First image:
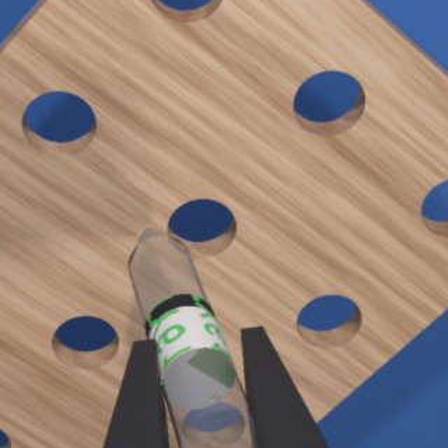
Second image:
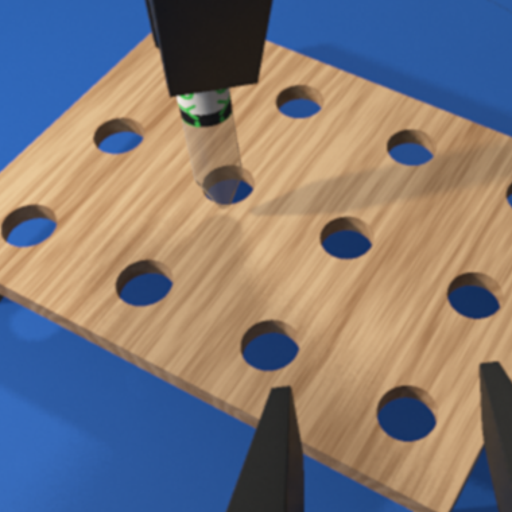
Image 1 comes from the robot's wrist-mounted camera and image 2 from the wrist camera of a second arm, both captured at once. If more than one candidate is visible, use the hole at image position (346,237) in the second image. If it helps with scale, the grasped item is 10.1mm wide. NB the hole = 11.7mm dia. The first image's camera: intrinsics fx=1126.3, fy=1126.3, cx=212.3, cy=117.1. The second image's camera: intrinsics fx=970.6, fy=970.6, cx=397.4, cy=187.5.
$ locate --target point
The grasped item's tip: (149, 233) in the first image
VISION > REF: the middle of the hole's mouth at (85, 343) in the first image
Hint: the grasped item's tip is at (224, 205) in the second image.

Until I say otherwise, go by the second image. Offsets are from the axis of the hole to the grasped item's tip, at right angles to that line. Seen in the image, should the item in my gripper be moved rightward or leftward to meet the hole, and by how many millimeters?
Rightward, 25.5 mm
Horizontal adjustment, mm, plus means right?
25.5 mm
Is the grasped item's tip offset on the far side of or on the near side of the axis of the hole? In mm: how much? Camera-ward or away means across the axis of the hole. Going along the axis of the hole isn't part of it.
8.8 mm to the far side
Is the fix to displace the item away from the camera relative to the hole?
No
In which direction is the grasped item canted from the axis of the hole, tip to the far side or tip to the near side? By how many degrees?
8° to the near side
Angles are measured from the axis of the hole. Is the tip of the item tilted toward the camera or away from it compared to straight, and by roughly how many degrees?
Toward the camera, 8°
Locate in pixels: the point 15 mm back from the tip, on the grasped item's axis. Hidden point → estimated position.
(214, 151)
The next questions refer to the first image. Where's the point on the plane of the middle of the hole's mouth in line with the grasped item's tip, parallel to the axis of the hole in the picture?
(148, 221)
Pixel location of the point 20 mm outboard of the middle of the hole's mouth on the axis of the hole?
(83, 421)
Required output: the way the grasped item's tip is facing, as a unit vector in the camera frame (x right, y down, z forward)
[-0.22, -0.42, 0.88]
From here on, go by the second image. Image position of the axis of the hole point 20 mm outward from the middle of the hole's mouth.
(346, 176)
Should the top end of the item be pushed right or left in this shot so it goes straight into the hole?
Right.
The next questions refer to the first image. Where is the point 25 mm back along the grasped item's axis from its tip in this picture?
(179, 322)
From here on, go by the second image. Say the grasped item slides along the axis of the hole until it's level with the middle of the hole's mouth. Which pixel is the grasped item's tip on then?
(225, 216)
